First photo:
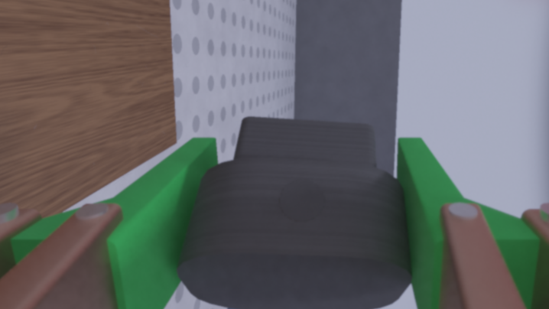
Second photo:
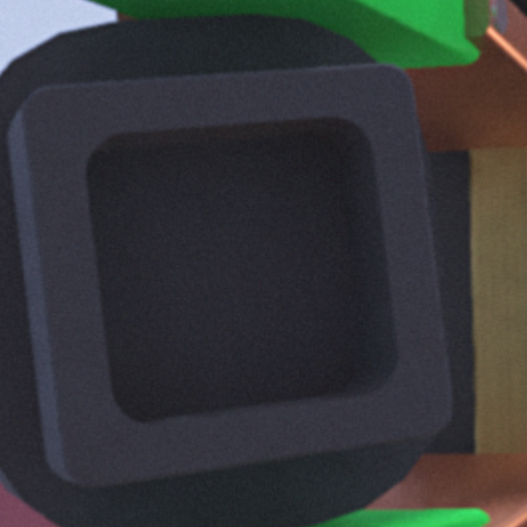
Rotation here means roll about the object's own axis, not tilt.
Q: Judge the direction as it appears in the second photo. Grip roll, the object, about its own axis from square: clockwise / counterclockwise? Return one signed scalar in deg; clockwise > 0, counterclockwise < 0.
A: -6.1
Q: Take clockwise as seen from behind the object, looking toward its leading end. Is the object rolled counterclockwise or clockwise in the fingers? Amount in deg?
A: clockwise, 6.1°
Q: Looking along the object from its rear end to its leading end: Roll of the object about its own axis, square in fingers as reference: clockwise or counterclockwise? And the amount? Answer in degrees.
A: clockwise, 6.1°
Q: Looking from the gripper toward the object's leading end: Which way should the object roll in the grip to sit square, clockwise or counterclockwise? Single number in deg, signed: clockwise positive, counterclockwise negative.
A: -6.1
